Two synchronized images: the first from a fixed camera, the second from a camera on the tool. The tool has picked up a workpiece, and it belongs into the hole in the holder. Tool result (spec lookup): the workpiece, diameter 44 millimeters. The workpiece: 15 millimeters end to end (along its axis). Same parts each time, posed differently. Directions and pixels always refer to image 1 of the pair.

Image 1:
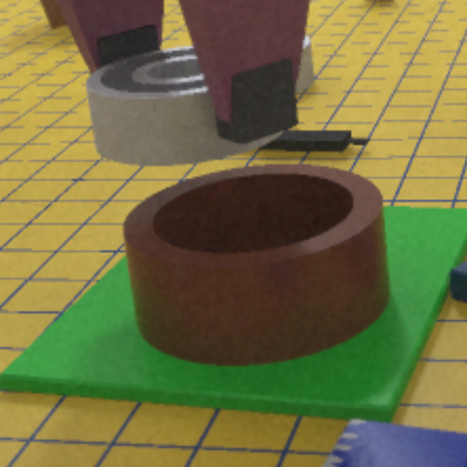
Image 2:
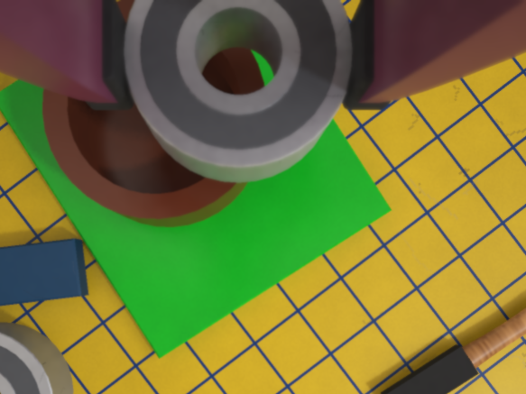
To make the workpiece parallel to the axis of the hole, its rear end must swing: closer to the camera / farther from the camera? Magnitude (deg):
1 degree closer
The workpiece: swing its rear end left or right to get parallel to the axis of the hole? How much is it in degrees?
0 degrees
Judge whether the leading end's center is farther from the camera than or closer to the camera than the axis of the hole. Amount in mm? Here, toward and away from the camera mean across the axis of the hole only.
18 mm farther
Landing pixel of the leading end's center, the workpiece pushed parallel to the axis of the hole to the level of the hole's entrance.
x=199, y=188

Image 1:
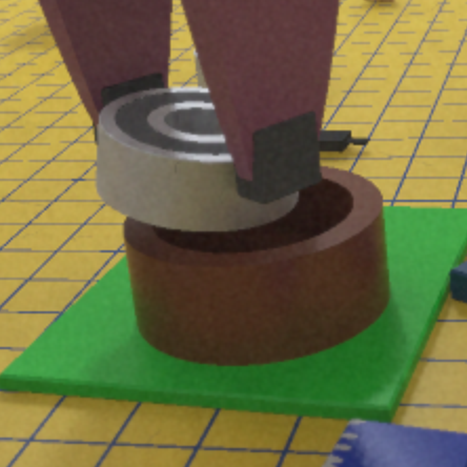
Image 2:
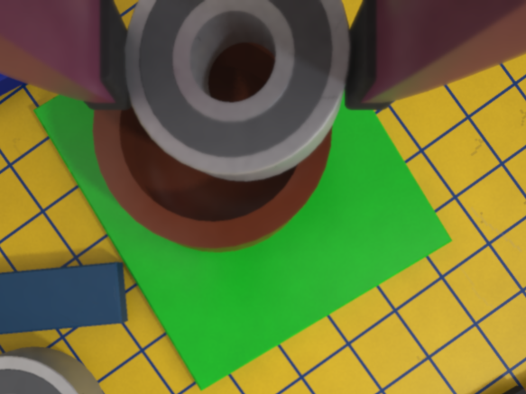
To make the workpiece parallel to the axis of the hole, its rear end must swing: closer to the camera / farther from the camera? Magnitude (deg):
4 degrees farther
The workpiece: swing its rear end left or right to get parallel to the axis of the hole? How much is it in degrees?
11 degrees left
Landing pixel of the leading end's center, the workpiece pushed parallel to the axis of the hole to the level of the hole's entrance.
x=201, y=214

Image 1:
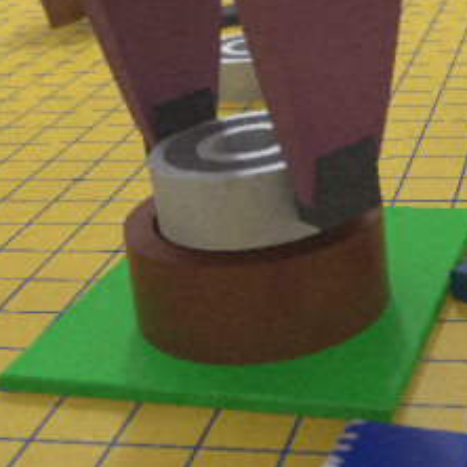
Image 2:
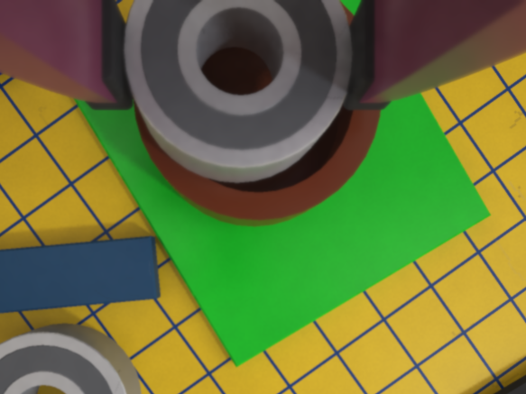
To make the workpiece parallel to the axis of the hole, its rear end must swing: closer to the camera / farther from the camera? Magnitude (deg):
1 degree closer
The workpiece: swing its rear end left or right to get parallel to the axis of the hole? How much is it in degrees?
3 degrees right
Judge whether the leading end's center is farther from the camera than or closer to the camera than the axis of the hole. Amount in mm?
5 mm closer
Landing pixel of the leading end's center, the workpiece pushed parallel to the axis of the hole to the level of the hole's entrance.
x=262, y=217

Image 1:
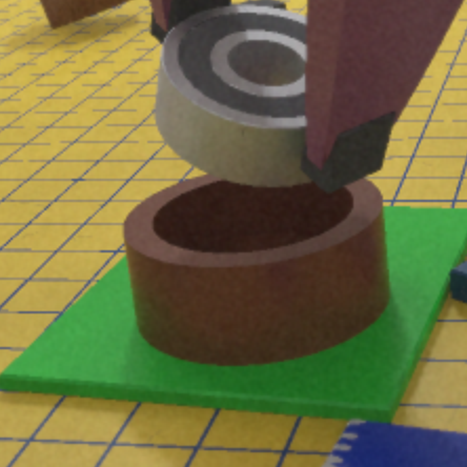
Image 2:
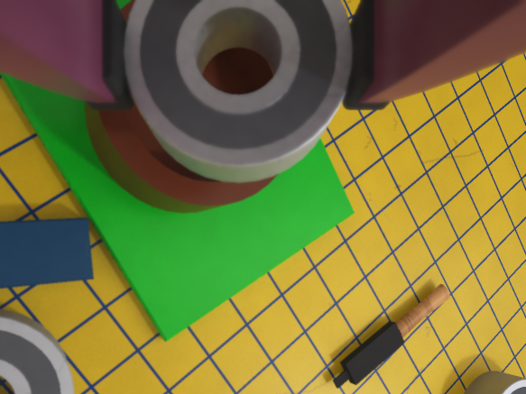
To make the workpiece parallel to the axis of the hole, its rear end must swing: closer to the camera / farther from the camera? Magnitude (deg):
21 degrees farther
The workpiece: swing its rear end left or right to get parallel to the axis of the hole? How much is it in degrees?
13 degrees left
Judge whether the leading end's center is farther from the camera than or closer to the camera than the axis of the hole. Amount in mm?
2 mm farther
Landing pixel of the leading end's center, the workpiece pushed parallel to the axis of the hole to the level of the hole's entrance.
x=266, y=204

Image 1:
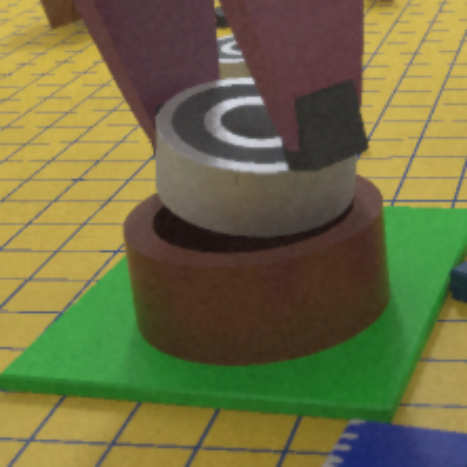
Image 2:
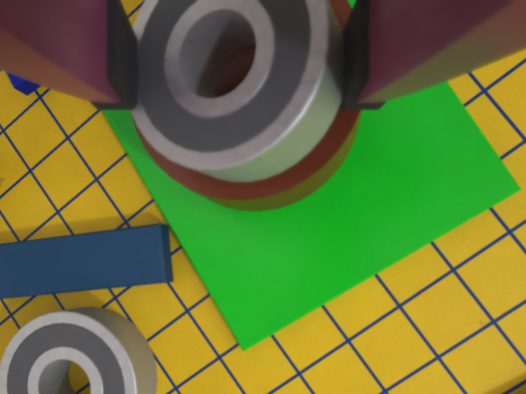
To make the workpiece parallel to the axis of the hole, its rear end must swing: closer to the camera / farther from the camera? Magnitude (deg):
10 degrees farther
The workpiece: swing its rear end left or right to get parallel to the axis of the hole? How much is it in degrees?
8 degrees left
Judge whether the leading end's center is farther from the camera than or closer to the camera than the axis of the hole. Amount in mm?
4 mm farther
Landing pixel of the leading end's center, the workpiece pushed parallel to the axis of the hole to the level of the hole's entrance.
x=258, y=203
